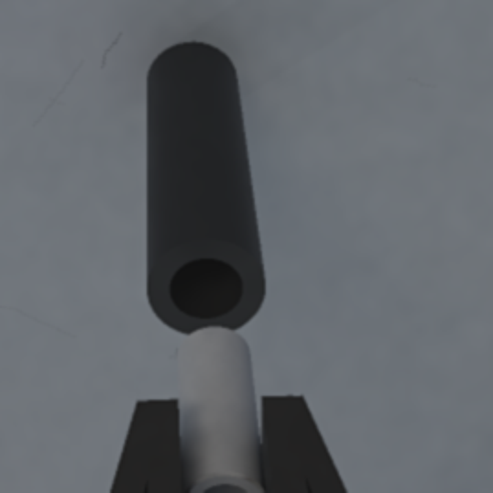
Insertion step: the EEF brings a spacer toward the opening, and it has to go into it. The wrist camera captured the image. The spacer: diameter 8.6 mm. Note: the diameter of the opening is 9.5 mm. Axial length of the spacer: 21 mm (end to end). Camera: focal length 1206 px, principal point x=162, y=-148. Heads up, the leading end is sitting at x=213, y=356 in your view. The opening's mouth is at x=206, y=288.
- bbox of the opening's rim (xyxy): [169, 258, 242, 318]
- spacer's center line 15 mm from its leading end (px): x=221, y=461
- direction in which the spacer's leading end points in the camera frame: [-0.01, -0.34, 0.94]
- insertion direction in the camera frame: [-0.01, -0.34, 0.94]
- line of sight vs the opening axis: 40°
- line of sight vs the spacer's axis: 43°
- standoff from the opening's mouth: 13.8 mm
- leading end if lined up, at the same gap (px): x=211, y=368
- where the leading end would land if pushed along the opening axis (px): x=208, y=277
